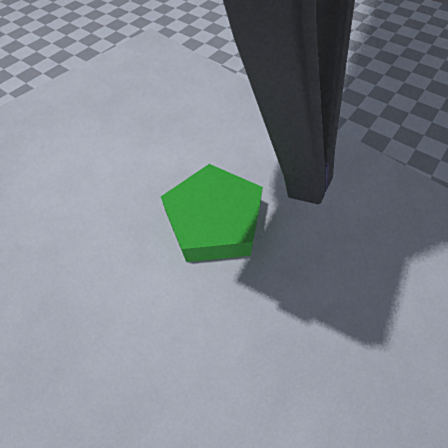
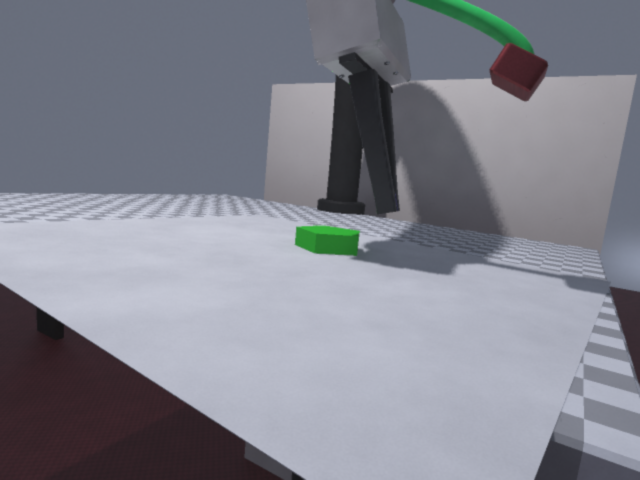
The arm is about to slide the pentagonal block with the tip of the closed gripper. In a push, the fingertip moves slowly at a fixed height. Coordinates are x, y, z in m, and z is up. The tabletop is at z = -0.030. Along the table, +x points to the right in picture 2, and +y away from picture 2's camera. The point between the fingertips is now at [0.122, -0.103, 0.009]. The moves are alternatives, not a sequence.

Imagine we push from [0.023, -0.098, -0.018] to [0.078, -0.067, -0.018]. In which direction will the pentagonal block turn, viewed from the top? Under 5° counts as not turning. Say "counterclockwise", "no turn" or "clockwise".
clockwise

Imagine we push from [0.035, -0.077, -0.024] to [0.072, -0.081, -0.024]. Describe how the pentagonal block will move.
It slides, and turns clockwise by about 30° (seen from above).

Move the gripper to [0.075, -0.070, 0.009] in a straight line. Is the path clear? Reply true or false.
true
